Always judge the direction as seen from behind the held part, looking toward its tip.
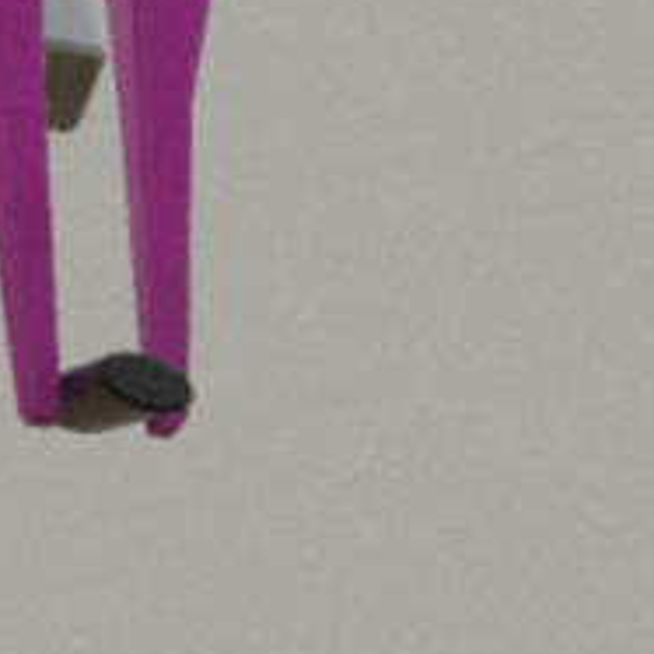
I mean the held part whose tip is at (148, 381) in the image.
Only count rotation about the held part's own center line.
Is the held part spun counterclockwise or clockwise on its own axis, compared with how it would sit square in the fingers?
Counterclockwise
